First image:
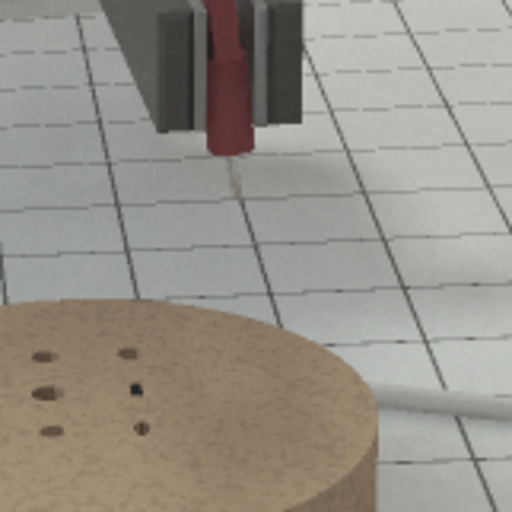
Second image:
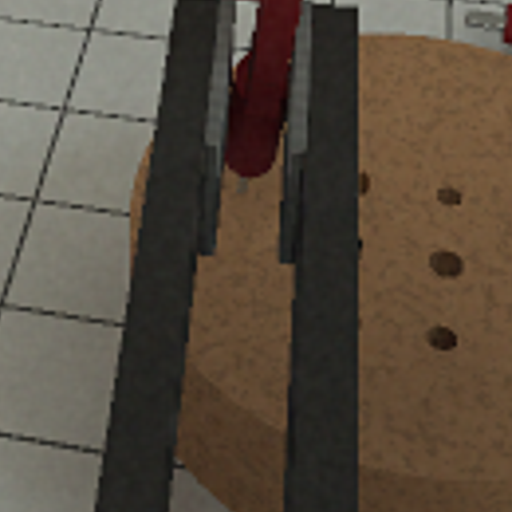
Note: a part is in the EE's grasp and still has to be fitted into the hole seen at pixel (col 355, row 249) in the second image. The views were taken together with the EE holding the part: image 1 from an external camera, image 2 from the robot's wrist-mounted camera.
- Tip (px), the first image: (236, 196)
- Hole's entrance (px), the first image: (136, 390)
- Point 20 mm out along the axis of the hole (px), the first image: (134, 247)
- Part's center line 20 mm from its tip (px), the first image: (221, 45)
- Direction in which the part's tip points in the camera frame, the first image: [0.14, 0.94, 0.30]
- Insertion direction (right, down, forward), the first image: [0.07, 0.90, 0.43]
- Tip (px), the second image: (242, 181)
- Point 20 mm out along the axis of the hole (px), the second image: (372, 138)
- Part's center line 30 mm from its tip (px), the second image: (278, 7)
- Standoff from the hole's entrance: 21.8 mm
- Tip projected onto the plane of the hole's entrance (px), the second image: (233, 302)
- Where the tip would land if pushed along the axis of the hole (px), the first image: (235, 349)
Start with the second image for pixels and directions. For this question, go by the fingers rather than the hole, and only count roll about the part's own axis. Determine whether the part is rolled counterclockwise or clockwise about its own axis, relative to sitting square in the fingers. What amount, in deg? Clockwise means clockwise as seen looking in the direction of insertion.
Hard to tell from this view: somewhere between 15° clockwise and 29° counterclockwise. A closer look or another angle would help.
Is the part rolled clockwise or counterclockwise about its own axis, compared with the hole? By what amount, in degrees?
Unclear from this view: somewhere between 17° clockwise and 27° counterclockwise. I'd look again from closer, or from another side.
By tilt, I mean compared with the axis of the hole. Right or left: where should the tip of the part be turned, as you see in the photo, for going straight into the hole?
right
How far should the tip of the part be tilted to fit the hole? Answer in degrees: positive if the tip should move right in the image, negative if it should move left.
+5°
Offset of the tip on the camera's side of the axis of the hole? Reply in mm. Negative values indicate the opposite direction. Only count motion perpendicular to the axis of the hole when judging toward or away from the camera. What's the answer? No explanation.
+11.4
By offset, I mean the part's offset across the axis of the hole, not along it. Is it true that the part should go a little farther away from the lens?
Yes
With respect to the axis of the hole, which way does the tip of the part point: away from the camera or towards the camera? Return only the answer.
Away
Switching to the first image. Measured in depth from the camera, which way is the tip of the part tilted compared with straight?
Toward the camera
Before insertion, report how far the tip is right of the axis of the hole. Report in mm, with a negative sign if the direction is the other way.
+12.9
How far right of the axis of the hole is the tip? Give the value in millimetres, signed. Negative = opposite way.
+12.9
